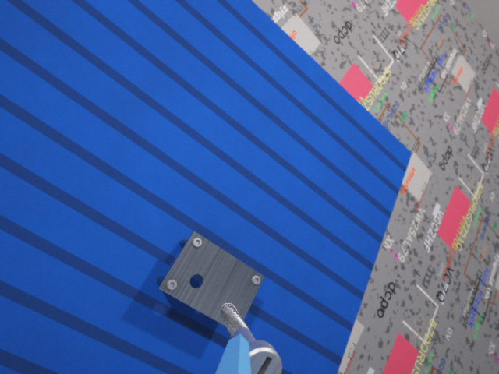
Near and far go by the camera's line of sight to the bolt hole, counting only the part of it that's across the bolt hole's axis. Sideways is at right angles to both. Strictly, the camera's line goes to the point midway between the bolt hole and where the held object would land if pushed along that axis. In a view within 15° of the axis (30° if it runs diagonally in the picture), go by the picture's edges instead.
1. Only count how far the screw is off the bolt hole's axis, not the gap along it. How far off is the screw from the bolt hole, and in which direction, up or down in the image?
8.6 mm down
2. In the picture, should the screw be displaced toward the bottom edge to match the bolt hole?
No
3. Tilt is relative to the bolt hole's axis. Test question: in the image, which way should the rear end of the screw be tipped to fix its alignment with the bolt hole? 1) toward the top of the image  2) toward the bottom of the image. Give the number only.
1
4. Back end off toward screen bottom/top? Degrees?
Toward screen bottom, 13°
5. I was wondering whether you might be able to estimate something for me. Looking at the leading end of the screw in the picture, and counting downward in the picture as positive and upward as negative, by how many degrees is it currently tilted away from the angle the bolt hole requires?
-13°
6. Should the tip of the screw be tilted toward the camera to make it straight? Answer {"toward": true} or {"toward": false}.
{"toward": true}
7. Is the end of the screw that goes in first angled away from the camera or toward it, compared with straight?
away
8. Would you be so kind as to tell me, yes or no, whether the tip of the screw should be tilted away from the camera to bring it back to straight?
No
